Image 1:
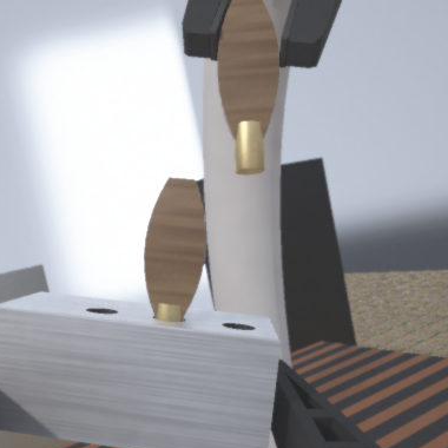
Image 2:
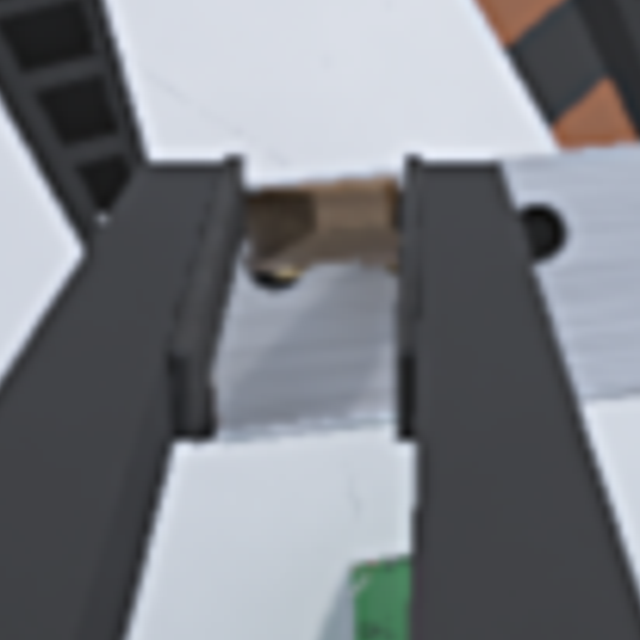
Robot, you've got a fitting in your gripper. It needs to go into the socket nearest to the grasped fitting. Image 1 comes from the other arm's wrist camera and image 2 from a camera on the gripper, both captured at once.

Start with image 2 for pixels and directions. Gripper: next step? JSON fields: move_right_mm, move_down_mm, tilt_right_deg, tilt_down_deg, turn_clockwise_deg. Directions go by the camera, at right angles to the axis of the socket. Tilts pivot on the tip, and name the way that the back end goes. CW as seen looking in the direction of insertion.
{"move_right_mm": -1.2, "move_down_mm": -2.4, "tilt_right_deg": -8, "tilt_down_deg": -4, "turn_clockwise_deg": 0}
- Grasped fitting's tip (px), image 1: [249, 171]
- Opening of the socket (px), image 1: [238, 326]
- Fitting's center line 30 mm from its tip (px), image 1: [246, 9]
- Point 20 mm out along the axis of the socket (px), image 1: [250, 218]
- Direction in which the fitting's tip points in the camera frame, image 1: [0.02, 1.00, 0.01]
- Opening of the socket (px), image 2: [275, 260]
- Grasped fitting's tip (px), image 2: [287, 243]
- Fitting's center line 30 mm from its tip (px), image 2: [347, 210]
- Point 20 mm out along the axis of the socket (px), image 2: [273, 229]
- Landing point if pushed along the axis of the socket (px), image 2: [287, 285]
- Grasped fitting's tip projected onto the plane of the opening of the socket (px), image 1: [233, 323]
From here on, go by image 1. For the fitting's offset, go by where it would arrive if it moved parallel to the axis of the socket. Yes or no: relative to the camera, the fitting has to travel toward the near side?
Yes
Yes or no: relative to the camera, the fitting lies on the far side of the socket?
Yes
